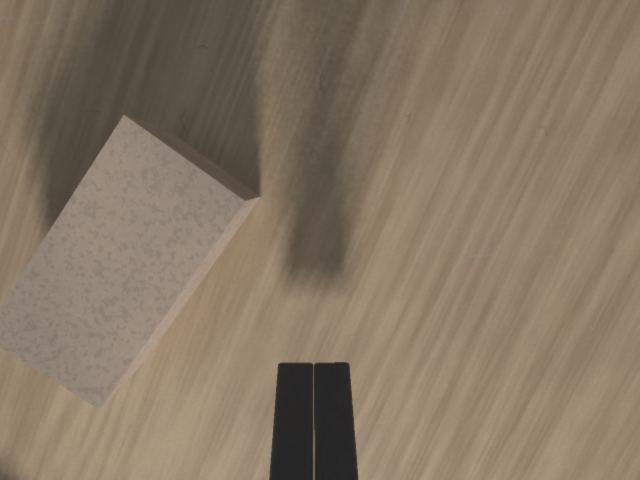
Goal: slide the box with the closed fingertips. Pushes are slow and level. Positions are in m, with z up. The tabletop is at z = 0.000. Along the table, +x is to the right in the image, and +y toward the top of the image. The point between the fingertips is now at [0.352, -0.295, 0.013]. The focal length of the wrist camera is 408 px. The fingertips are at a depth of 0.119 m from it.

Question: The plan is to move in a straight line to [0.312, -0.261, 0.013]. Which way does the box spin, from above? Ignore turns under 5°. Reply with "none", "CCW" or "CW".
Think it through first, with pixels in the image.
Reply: The push goes from [313, 368] to [170, 256].
In the image, it goes mostly left.
The center of mass is at [136, 258].
The push's line passes above the center of mass.
Pushing left, above the center of mass, turns it counterclockwise.
Answer: CCW
